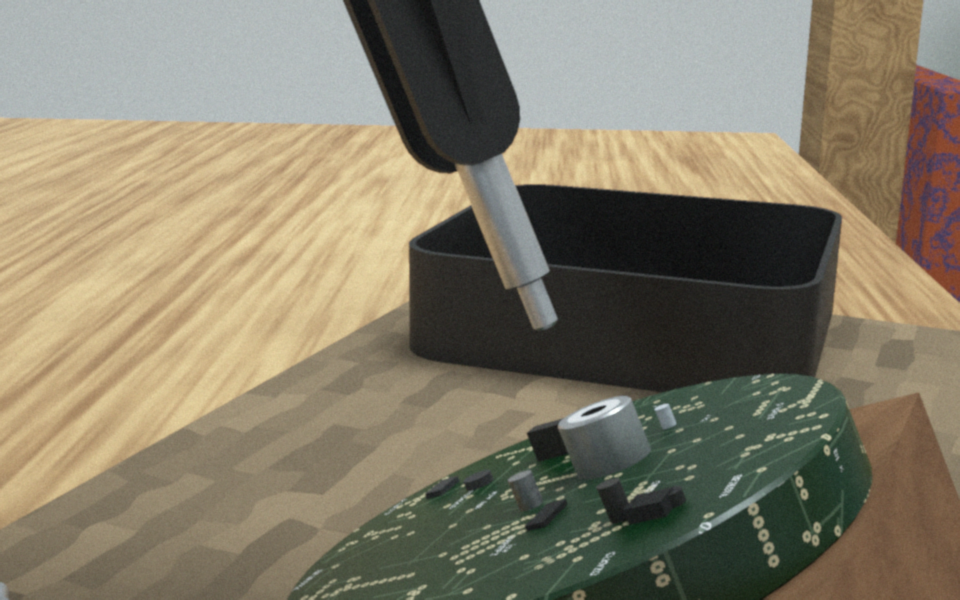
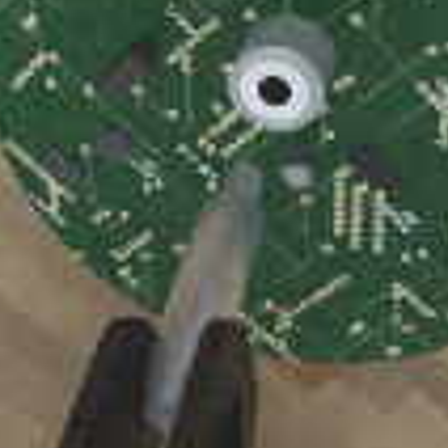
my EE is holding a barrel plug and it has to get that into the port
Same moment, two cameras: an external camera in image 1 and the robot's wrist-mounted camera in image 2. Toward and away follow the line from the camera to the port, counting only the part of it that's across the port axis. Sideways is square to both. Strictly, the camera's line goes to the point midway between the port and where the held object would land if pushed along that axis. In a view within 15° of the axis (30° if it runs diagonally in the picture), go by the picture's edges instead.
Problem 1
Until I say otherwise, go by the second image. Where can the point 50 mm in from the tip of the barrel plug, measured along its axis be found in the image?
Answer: (172, 411)

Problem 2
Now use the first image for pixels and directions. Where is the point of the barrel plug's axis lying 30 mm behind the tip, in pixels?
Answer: (493, 195)

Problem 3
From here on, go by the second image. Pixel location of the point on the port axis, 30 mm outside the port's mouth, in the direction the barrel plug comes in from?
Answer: (229, 194)

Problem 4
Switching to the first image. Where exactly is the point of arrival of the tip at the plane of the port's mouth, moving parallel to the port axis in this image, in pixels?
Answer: (582, 416)

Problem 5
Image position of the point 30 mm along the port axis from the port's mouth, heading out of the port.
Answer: (541, 281)

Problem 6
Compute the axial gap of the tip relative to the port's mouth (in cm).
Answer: 2.07 cm

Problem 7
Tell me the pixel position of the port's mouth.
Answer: (593, 411)

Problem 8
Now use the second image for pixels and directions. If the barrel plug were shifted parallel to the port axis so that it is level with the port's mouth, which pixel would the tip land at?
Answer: (276, 105)

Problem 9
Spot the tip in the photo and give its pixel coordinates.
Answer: (246, 174)

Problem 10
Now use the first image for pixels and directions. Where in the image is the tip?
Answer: (546, 327)

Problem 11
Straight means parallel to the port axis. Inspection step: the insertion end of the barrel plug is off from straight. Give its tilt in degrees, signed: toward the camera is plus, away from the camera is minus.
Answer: -3°

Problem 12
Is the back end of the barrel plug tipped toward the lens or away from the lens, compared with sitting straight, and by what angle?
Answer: Toward the lens, 3°

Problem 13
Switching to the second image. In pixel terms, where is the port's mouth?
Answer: (274, 91)

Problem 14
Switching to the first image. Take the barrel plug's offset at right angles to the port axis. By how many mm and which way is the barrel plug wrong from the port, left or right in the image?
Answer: 2.6 mm left

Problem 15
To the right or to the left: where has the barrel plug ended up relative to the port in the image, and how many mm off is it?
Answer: To the left, 2.6 mm

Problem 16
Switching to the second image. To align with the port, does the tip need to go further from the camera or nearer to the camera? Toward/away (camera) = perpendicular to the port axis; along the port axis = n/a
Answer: nearer

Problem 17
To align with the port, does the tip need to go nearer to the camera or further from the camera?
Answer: nearer

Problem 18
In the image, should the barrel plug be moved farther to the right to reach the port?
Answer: No

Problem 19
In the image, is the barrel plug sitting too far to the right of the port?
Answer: Yes
